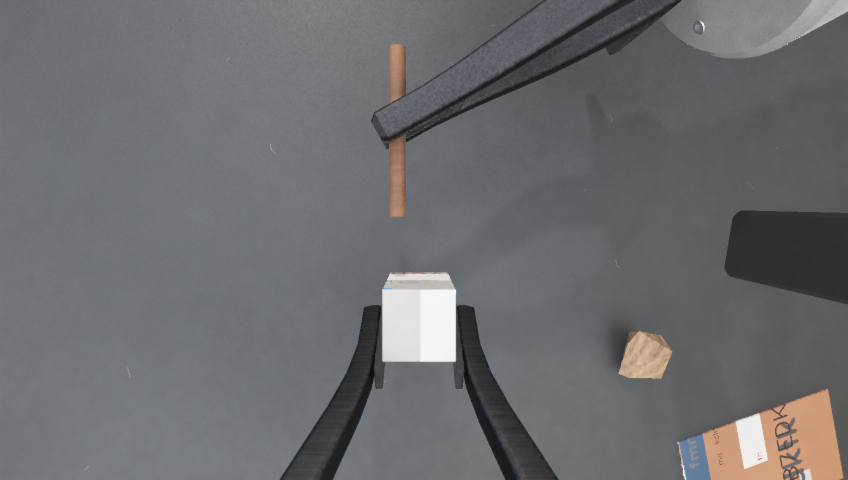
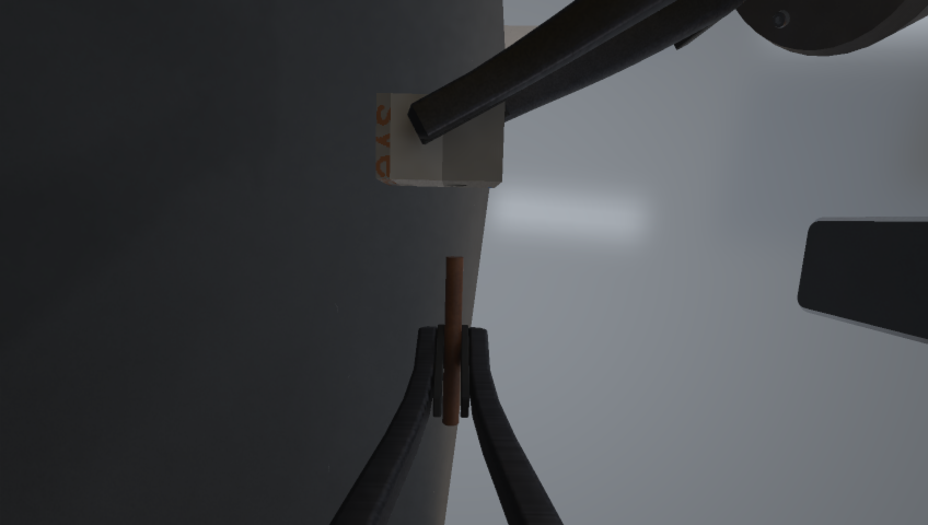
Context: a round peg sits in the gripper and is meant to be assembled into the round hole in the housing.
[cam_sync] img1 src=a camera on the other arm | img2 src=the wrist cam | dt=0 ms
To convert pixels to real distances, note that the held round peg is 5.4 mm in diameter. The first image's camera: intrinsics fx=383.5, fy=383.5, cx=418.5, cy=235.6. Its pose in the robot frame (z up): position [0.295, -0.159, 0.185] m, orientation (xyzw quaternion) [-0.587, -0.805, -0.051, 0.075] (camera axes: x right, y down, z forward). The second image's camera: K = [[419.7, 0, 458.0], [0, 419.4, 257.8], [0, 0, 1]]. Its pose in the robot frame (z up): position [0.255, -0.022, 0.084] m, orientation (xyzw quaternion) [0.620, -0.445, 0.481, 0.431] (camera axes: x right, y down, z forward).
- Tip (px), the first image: (397, 216)
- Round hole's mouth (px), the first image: (408, 282)
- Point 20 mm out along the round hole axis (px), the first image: (408, 221)
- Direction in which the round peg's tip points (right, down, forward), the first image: [0.00, 1.00, 0.06]
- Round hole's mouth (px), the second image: (456, 185)
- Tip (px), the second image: (454, 256)
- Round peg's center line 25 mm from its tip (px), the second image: (452, 336)
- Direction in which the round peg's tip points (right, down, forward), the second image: [0.03, -1.00, -0.09]
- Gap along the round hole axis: 21.6 mm
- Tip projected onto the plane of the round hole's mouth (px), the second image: (456, 186)
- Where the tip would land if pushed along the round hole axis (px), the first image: (397, 282)
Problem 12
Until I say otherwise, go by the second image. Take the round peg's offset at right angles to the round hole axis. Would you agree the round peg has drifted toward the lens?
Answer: No
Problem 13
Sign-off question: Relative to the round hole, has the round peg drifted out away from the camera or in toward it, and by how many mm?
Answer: Out away from the camera, 3.5 mm
